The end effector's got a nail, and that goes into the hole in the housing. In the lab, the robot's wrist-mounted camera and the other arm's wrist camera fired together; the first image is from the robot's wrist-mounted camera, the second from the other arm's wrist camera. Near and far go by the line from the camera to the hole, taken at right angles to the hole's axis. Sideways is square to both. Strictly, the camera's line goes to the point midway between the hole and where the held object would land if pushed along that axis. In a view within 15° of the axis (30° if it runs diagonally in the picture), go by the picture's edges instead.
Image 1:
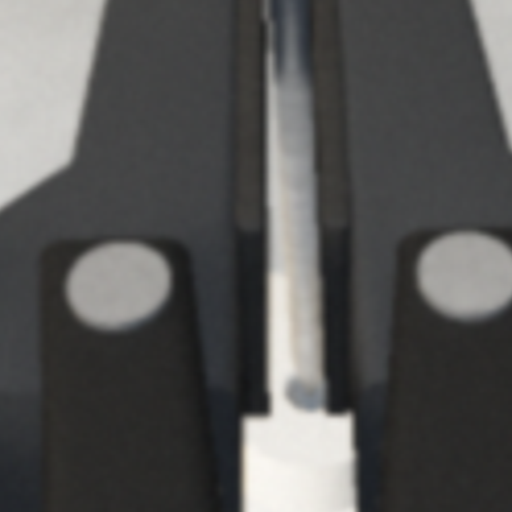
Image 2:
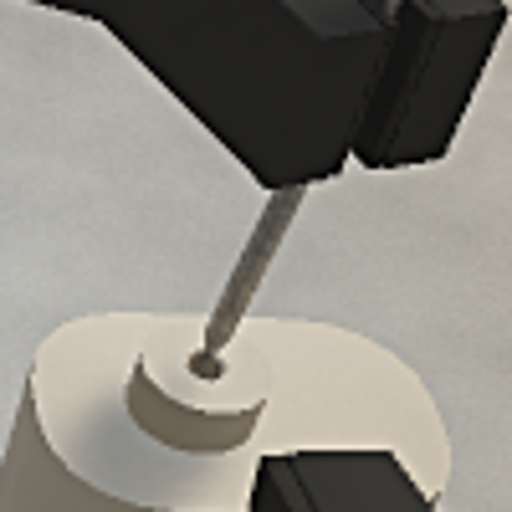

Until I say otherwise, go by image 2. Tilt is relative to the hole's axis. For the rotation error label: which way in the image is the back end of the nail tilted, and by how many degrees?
Right, 4°
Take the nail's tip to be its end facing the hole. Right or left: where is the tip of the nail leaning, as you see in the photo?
left
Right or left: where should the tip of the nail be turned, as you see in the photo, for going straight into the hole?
right
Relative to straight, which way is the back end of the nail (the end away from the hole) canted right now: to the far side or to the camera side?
Camera side
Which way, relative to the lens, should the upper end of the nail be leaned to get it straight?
Away from the lens
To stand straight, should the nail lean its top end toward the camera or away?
away
